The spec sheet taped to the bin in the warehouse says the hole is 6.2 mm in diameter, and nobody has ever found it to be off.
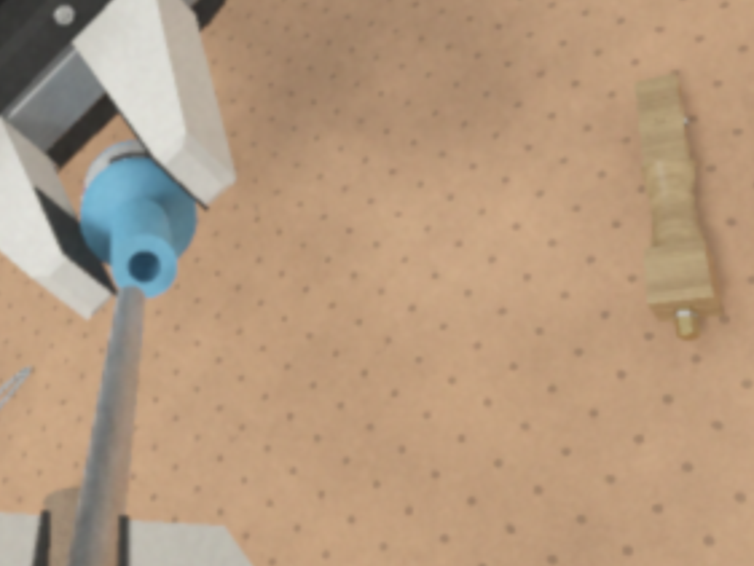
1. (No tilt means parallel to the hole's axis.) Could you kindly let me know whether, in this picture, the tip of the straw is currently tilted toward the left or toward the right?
The tip is tilted toward the right.

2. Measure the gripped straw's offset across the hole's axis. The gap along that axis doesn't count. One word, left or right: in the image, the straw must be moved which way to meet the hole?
right

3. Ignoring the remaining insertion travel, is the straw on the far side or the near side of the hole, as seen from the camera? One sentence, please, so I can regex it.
It is on the far side.

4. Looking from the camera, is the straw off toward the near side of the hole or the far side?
Far side
